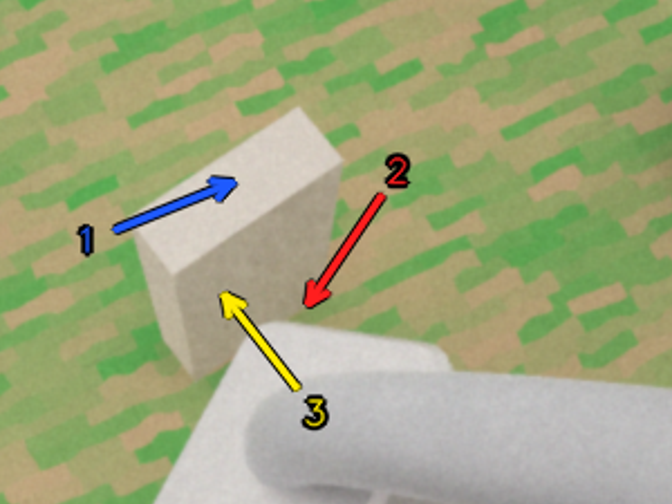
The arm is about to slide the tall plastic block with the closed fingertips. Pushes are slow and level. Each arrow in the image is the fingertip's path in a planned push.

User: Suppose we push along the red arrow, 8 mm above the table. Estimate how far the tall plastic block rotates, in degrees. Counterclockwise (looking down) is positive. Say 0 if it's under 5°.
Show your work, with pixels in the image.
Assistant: The push goes from (381, 196) to (309, 303).
In the image, it goes mostly down.
The center of mass is at (240, 262). Projected to the push's height, it's at (242, 308).
The push's line passes right of the center of mass.
Pushing down, right of the center of mass, turns it clockwise.
Answer: -40
